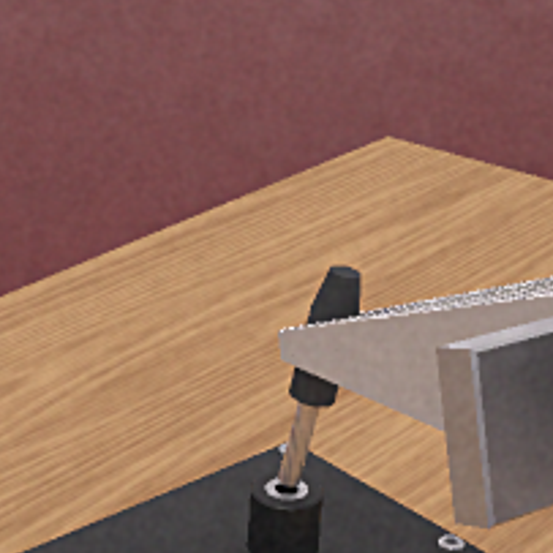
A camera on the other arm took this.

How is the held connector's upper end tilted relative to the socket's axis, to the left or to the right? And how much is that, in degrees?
Right, 10 degrees
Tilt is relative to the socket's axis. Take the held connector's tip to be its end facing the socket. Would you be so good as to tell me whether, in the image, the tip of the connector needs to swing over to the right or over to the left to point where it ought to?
It needs to swing 10° over to the right.
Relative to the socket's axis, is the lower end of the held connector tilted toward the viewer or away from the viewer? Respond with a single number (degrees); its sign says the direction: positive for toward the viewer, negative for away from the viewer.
3
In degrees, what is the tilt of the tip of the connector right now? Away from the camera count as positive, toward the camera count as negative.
-3°
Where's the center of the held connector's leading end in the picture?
x=287, y=483
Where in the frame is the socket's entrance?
x=286, y=488
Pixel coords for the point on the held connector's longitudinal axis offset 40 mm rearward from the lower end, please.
x=343, y=281
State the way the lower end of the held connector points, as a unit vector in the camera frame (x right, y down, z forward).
[-0.17, 0.86, 0.49]
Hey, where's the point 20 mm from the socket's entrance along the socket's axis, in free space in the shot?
x=293, y=391
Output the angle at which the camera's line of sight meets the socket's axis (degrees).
58 degrees
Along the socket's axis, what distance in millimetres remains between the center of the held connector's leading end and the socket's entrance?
1.2 mm
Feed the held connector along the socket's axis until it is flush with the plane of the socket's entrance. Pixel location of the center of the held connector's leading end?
x=287, y=488
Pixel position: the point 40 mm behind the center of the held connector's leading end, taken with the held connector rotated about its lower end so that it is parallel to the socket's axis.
x=302, y=280
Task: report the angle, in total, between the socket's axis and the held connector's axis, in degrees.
10 degrees
